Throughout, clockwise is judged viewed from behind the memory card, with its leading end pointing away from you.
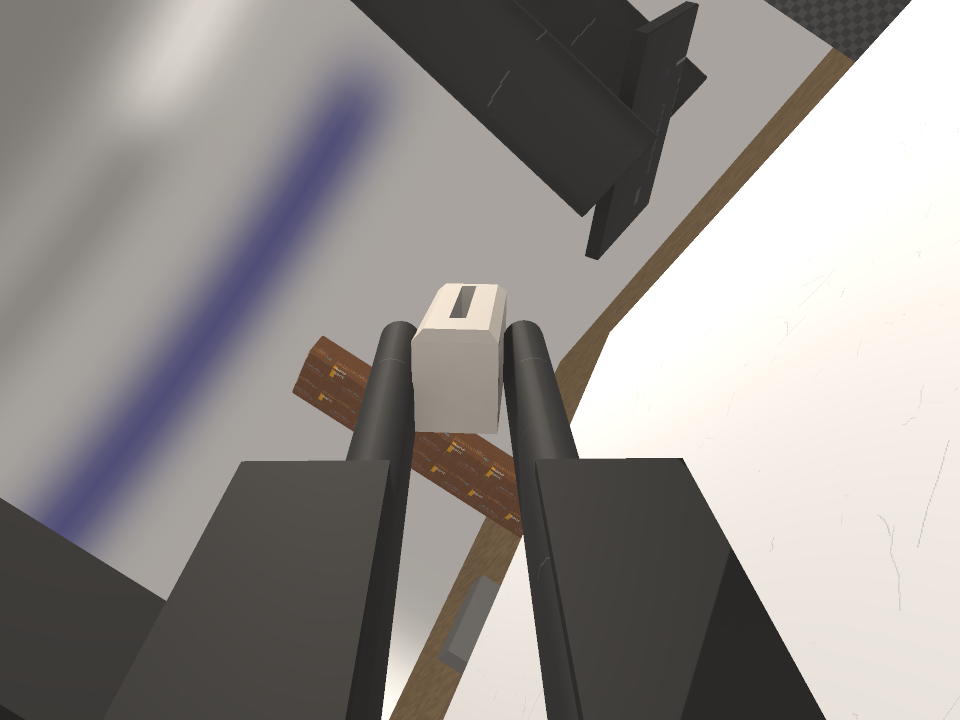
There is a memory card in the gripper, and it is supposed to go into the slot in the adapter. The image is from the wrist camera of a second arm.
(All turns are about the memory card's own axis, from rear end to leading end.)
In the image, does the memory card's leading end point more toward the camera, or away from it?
Away
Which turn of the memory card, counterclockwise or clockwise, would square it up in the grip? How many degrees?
3° counterclockwise
